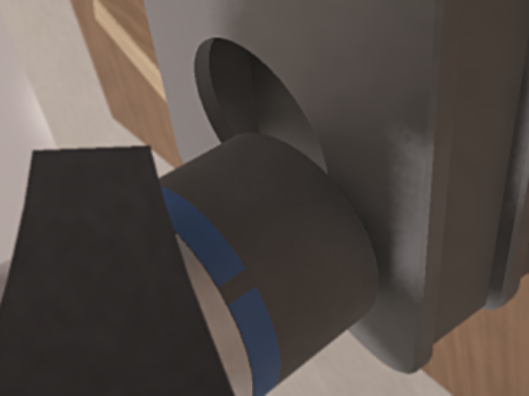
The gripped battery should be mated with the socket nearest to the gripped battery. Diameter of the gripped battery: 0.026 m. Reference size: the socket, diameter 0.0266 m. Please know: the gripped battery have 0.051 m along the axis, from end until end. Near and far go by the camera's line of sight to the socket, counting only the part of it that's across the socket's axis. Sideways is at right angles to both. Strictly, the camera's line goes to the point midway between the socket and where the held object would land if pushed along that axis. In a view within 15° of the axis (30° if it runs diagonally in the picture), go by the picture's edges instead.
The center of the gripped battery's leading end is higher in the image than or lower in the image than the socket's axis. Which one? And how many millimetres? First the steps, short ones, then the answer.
Tip at [288, 224], socket at [253, 126]
Gap along the axis ≈ 3.4 mm
Pushed straight in, it lands at [309, 211]
Its miss has a component of 102.1 px toward the bottom of the picture
Scale that way ≈ 7.95 px/mm
Offset = 102.1 / 7.95 = 12.8 mm
So: Lower, 12.8 mm

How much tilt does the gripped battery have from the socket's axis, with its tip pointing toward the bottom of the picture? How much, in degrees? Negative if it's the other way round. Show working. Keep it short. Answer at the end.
Tip at [288, 224]
10 mm back along its center line: [231, 262]
If it were straight, that would be at [226, 264]
The difference has a component of 0.6 px toward the top of the picture
At about 8.76 px/mm, that's 0.6 / 8.76 = 0.1 mm
Its rear end leans asin(0.1 / 10) = 1° that way, so its tip points toward the bottom of the picture
So: +1

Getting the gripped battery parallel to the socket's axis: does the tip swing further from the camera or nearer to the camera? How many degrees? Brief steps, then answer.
If it were straight, the gripped battery would be seen about 67° from end-on
It's seen about 56° from end-on
Its rear end leans 67 - 56 = 11° nearer to the camera, so its tip points further from the camera
So: Nearer, 11°
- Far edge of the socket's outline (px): [225, 150]
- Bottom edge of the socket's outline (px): [314, 213]
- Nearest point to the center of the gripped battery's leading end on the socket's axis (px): [233, 137]
